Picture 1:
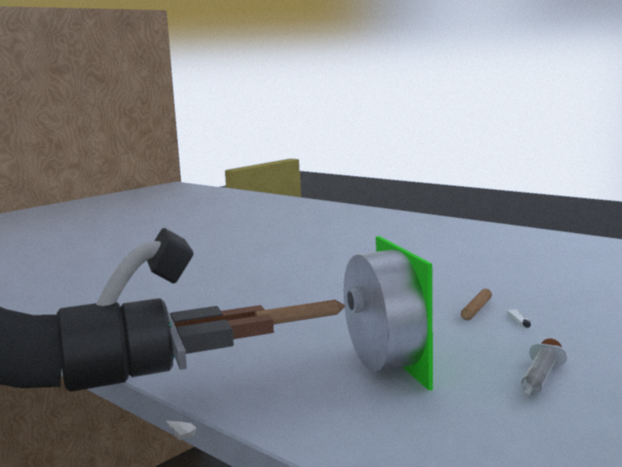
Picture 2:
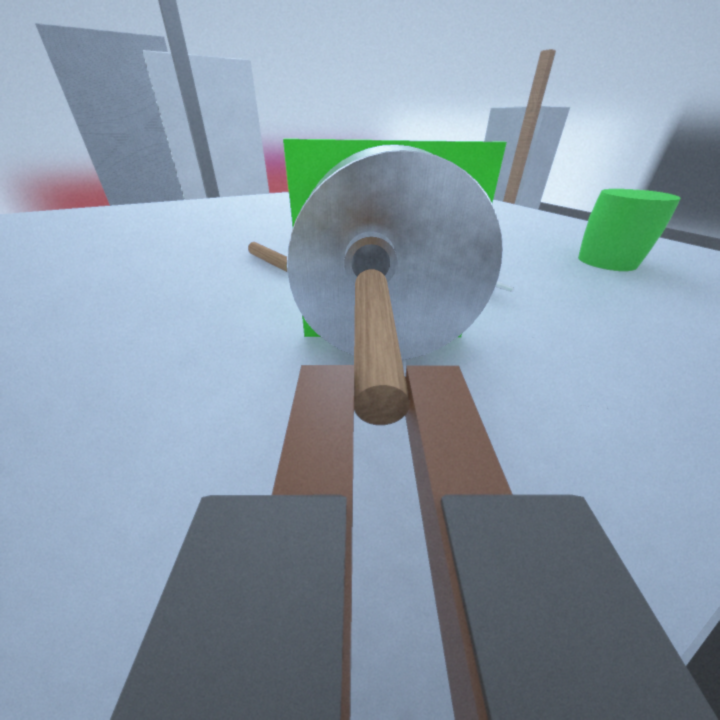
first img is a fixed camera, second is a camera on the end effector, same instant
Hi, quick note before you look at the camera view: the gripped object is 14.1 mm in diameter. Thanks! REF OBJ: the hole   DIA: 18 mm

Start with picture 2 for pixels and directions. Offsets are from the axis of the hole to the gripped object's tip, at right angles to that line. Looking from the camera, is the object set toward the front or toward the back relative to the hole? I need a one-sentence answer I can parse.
It is set toward the back.
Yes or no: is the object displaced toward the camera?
No
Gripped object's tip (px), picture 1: (344, 305)
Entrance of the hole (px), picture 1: (350, 300)
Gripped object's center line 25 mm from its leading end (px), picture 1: (318, 309)
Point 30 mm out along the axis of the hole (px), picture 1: (319, 305)
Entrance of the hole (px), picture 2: (370, 263)
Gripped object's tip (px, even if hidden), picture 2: (370, 277)
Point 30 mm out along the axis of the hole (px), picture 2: (373, 291)
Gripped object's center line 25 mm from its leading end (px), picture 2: (372, 302)
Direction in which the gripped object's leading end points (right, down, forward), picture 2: [-0.01, -0.59, 0.80]
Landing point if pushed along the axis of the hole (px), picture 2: (370, 272)
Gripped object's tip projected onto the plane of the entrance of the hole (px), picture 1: (350, 304)
